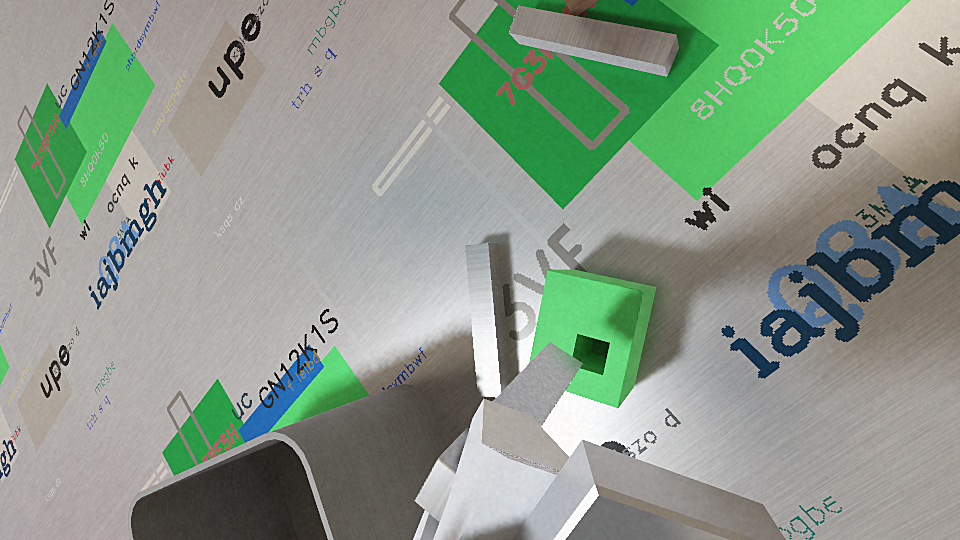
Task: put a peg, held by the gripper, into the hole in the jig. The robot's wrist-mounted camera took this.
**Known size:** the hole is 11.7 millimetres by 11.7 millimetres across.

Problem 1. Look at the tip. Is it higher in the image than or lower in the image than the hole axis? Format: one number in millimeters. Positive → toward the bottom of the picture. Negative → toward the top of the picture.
-0.5
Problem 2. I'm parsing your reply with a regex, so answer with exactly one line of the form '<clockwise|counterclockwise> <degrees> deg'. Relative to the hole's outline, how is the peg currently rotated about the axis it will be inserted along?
clockwise 20 deg
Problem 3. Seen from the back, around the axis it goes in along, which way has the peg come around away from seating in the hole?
Clockwise
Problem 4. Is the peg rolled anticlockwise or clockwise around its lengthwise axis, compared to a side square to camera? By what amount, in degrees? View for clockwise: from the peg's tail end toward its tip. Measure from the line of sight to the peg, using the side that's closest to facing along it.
6 degrees anticlockwise
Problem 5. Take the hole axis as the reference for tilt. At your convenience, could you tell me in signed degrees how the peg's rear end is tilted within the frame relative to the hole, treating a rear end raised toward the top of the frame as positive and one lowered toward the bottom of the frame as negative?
-10°
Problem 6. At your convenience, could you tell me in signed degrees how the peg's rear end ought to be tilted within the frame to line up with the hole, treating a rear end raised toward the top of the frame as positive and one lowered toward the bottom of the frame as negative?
+10°
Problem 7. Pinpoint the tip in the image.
[557, 366]
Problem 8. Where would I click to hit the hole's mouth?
[589, 354]
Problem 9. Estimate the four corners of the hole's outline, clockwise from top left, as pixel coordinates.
[577, 333], [610, 342], [603, 375], [570, 365]
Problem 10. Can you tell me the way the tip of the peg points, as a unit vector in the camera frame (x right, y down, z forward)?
[0.42, -0.18, 0.89]
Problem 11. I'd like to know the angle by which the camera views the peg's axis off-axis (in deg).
27
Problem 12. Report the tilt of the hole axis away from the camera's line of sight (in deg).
17
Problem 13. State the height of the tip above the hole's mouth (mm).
27.9
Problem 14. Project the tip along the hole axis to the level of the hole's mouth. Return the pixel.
[581, 352]
